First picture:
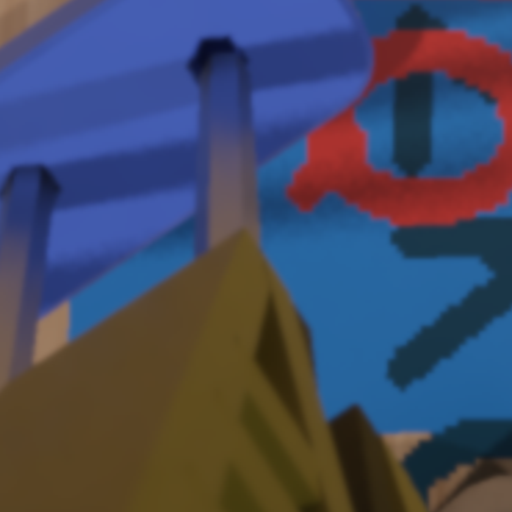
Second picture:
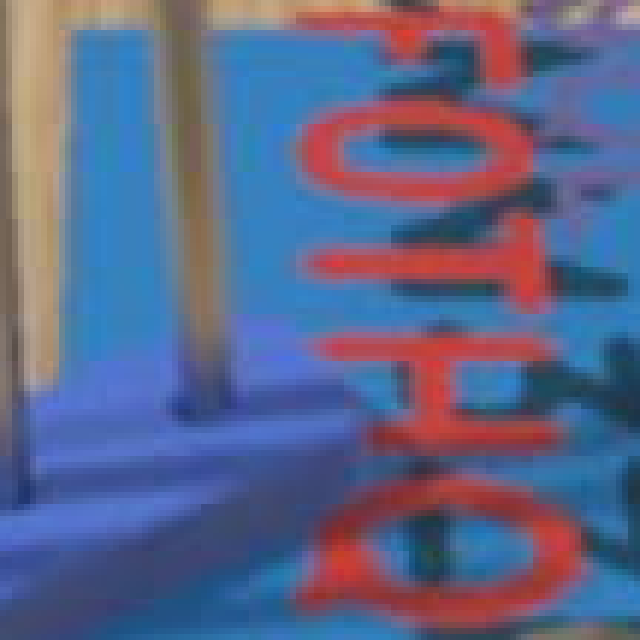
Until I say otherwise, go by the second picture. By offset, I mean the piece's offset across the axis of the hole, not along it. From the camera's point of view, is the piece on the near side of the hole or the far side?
The near side.

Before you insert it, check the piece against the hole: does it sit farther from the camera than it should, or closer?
Closer

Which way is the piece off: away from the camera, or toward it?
toward

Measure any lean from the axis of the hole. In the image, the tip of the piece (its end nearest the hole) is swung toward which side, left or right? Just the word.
right

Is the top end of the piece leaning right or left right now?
Left

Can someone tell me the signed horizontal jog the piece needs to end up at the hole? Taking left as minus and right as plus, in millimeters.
-0.7 mm

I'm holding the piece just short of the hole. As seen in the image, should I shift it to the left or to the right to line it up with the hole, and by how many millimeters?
To the left, 0.7 mm

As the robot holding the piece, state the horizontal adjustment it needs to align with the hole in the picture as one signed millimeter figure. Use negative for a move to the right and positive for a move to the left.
+0.7 mm
